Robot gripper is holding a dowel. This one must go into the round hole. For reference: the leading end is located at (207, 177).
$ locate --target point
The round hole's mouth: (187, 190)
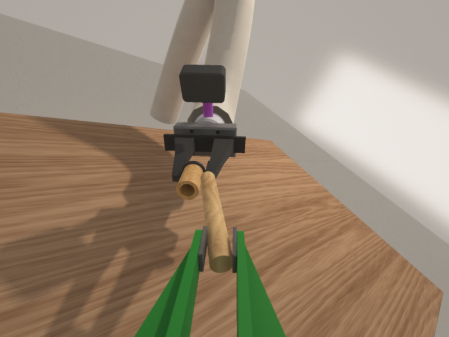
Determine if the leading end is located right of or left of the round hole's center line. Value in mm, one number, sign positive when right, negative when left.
12.6

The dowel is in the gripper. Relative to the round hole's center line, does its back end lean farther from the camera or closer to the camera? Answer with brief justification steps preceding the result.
Leading end at (207, 177)
50 mm back along its center line: (214, 221)
If it were straight, that would be at (197, 222)
The difference has a component of 4.6 px closer to the camera
At about 1.39 px/mm, that's 4.6 / 1.39 = 3.3 mm
Its back end leans asin(3.3 / 50) = 4° that way, so its leading end points farther from the camera
Answer: closer

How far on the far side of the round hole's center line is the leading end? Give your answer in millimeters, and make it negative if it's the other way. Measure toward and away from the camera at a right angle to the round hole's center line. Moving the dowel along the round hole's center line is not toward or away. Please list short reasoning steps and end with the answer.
Leading end at (207, 177), round hole at (187, 190)
Gap along the axis ≈ 8.5 mm
Pushed straight in, it lands at (208, 172)
Its miss has a component of 23.3 px closer to the camera
Scale that way ≈ 1.05 px/mm
Offset = 23.3 / 1.05 = 22.2 mm
Answer: -22.2

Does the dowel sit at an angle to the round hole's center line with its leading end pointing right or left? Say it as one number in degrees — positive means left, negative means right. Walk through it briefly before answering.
Leading end at (207, 177)
50 mm back along its center line: (214, 221)
If it were straight, that would be at (197, 222)
The difference has a component of 15.9 px right
At about 1.79 px/mm, that's 15.9 / 1.79 = 8.9 mm
Its back end leans asin(8.9 / 50) = 10° that way, so its leading end points left
Answer: 10

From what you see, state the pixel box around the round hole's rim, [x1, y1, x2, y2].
[179, 184, 194, 196]

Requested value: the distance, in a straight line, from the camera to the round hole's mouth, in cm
18.7 cm

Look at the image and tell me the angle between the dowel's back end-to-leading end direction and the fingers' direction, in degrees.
11

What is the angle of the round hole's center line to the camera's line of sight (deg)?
35
